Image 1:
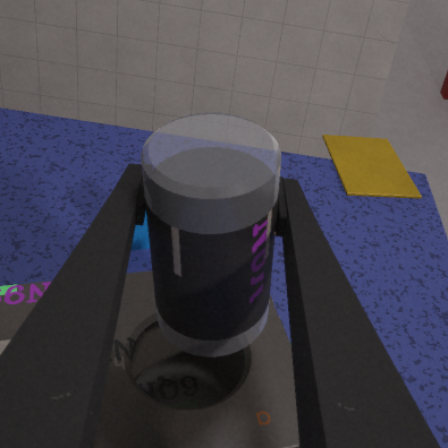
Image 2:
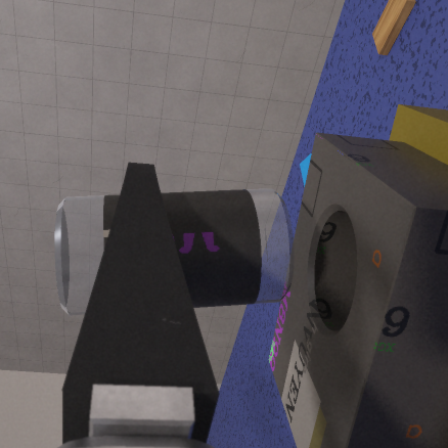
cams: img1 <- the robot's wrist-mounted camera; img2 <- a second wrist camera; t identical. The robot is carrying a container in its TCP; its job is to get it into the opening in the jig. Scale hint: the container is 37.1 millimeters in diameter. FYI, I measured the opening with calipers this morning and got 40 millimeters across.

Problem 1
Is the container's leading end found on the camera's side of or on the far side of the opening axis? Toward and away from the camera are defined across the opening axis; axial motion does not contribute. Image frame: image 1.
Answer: far side

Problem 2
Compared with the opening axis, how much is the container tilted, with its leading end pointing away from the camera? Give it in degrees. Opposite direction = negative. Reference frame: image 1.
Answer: 5.6
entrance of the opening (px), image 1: (189, 353)
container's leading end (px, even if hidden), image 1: (213, 311)
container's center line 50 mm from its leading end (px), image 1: (212, 201)
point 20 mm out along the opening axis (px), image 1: (194, 313)
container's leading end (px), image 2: (278, 244)
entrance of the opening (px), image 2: (329, 269)
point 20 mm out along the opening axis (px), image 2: (270, 264)
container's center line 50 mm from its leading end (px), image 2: (125, 252)
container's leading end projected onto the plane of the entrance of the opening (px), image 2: (332, 249)
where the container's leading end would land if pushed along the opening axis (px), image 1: (207, 347)

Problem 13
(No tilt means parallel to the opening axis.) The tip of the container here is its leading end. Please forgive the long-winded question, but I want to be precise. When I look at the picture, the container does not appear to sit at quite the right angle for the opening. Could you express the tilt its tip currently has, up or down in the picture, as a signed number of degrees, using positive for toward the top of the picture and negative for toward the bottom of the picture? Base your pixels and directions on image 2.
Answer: +8.0°

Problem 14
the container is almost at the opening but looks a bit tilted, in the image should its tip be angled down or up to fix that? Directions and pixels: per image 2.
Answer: its tip should be angled down.
